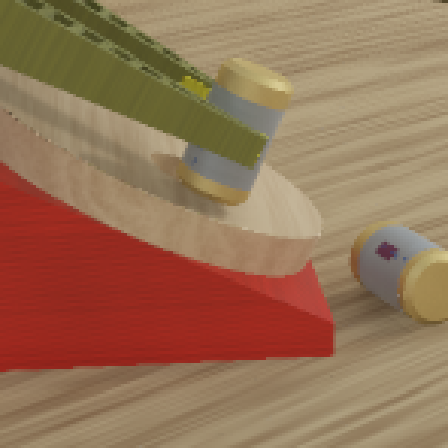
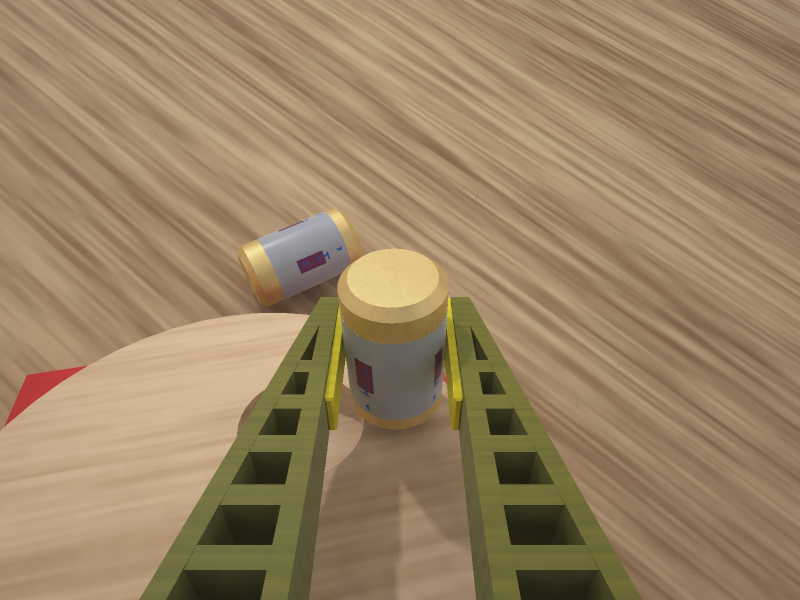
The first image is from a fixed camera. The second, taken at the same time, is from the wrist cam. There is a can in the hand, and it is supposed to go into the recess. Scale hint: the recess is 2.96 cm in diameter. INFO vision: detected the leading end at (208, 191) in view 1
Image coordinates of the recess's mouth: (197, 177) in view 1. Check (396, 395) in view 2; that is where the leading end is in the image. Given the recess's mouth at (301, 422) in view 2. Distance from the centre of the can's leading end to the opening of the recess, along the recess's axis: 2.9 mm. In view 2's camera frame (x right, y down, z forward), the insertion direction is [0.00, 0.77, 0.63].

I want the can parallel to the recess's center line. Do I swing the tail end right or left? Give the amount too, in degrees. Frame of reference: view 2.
right, 1.4°

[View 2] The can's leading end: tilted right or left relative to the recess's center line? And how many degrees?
right, 1.4°

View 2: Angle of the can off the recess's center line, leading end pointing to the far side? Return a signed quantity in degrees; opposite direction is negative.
2.8

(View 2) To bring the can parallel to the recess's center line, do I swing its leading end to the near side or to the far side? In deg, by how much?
near side, 2.8°

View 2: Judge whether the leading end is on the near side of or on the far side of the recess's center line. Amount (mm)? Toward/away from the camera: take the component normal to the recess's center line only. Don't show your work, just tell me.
far side, 2.3 mm

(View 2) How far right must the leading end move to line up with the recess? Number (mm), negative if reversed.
-23.1

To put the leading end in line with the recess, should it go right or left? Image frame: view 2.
left
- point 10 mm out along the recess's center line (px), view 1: (211, 147)
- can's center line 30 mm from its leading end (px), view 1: (250, 94)
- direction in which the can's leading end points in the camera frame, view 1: [-0.39, 0.92, 0.03]
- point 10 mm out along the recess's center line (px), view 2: (296, 394)
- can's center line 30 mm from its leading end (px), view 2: (393, 304)
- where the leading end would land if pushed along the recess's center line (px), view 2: (396, 403)
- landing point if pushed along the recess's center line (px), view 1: (204, 201)

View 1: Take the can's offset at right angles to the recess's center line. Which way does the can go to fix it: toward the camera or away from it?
Away from the camera, 22.7 mm.

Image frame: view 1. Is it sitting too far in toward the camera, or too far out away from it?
Too far in toward the camera
